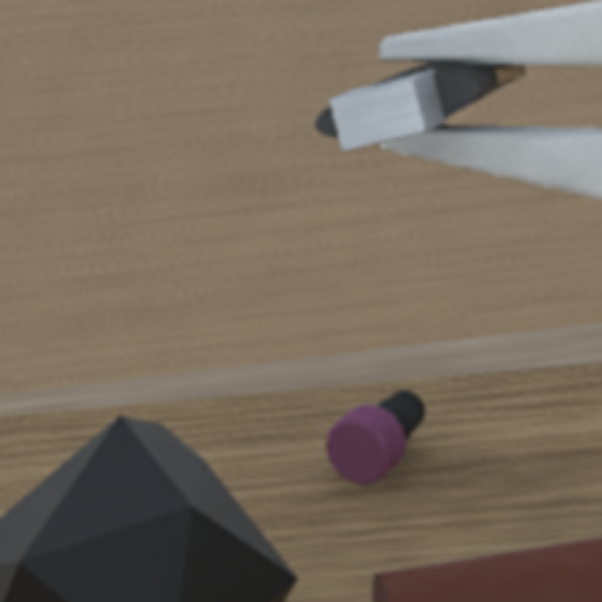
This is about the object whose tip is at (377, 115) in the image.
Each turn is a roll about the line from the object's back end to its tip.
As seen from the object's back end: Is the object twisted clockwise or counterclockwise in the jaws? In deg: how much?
15 degrees clockwise
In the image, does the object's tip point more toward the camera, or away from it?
toward
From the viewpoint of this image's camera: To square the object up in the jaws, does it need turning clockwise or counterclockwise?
clockwise
